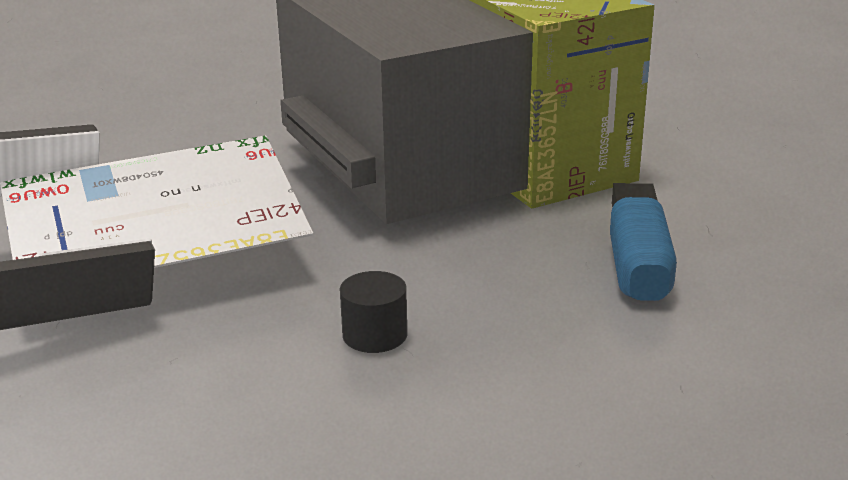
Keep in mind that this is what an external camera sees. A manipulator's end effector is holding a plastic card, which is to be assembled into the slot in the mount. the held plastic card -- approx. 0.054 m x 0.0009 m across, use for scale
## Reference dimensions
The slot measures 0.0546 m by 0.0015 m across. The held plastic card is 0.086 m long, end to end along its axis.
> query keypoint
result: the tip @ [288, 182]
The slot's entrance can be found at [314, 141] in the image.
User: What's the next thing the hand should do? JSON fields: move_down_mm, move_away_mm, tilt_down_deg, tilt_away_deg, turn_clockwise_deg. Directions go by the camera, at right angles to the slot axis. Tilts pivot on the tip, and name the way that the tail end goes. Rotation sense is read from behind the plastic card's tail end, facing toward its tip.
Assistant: {"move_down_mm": -11.5, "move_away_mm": 21.3, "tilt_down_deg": 2, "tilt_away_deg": -6, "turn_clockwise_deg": -12}

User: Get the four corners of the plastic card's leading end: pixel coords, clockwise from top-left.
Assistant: [267, 137], [312, 230], [312, 232], [267, 139]

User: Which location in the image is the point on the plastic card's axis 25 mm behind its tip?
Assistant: [212, 197]

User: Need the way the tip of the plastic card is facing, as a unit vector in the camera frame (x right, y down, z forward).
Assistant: [0.93, -0.20, 0.31]

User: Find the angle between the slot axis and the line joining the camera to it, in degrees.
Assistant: 71 deg

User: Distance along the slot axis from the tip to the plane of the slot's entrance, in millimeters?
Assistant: 19 mm

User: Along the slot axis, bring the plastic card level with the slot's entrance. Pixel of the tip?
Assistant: [342, 170]

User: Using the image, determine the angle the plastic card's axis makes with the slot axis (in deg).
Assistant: 6 deg
